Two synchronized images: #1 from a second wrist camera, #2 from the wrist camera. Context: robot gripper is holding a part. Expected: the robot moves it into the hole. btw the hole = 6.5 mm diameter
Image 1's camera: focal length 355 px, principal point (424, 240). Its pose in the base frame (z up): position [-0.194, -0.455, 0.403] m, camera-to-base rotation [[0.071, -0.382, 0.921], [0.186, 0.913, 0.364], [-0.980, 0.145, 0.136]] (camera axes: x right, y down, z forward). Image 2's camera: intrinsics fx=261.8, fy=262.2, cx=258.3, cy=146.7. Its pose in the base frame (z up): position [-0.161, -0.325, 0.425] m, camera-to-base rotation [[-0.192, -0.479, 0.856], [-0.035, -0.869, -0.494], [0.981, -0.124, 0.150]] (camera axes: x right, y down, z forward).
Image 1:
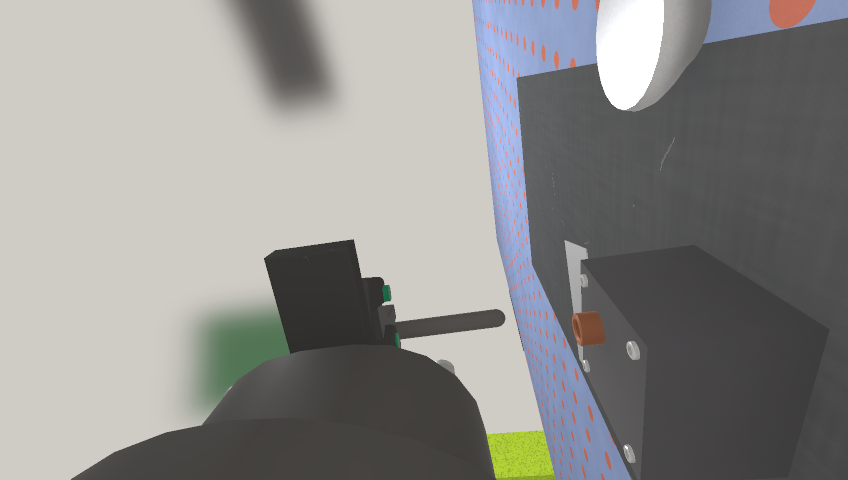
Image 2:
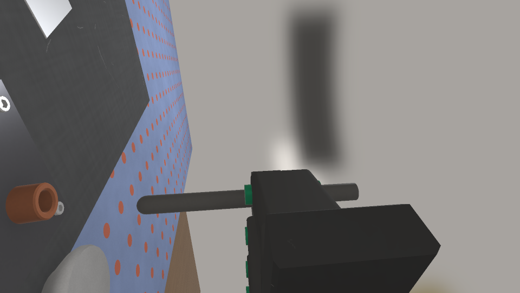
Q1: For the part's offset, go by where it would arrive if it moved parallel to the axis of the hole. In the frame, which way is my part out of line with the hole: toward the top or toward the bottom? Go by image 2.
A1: bottom

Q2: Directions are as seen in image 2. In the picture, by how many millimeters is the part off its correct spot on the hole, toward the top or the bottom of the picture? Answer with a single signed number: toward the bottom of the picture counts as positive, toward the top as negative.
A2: +5 mm

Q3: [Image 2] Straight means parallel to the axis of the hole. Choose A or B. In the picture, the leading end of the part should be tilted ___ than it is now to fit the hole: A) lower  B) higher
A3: A

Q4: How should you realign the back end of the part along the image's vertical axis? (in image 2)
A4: Tilt it up

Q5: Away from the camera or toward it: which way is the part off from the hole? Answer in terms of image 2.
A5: away

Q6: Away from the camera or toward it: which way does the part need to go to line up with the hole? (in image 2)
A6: toward

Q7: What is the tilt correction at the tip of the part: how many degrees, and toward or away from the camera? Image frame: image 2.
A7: 2.4° toward the camera
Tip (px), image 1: (505, 316)
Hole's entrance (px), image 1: (576, 329)
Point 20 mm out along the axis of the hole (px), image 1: (516, 336)
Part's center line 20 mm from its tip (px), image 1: (446, 324)
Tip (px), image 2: (137, 205)
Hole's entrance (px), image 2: (47, 200)
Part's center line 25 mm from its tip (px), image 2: (214, 200)
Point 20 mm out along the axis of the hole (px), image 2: (119, 190)
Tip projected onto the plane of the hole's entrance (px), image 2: (59, 217)
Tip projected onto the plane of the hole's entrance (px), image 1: (574, 308)

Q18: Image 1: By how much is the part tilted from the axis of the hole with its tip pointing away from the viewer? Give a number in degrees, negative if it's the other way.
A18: 5.4

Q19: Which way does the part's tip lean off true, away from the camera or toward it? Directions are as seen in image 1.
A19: Away
